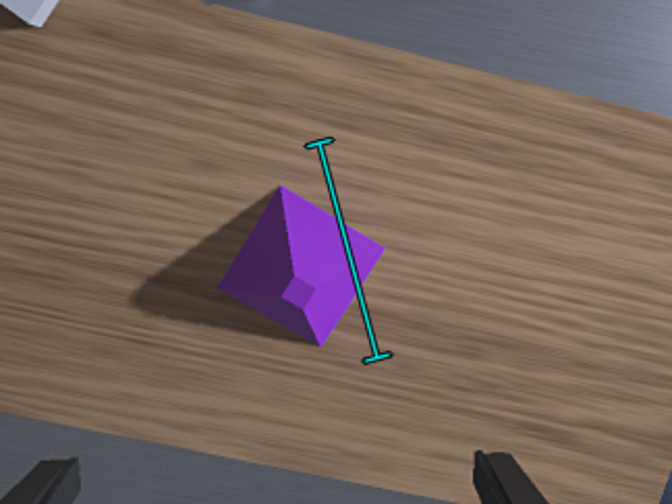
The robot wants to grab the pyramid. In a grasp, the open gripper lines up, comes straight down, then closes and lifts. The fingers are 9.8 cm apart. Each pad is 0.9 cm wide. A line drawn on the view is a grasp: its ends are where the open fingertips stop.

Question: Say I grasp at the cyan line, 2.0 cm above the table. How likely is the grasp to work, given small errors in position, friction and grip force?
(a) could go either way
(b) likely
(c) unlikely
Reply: c
